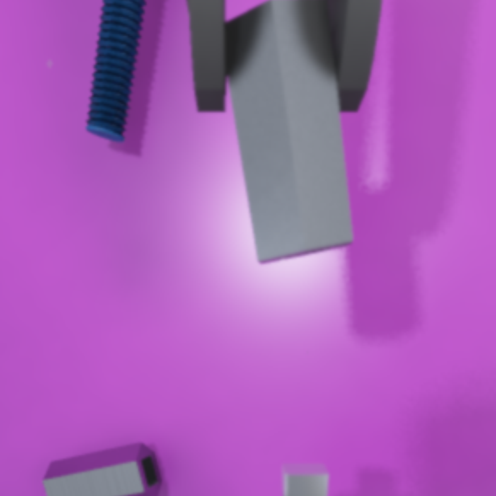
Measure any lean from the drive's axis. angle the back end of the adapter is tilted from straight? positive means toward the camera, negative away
+2.0°

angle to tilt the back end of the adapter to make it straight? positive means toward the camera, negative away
-2.0°

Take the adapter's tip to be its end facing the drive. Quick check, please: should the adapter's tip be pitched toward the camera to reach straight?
Yes

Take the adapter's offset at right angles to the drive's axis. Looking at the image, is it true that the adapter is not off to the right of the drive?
Yes

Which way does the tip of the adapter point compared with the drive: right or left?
Right

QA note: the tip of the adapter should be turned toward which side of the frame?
Left
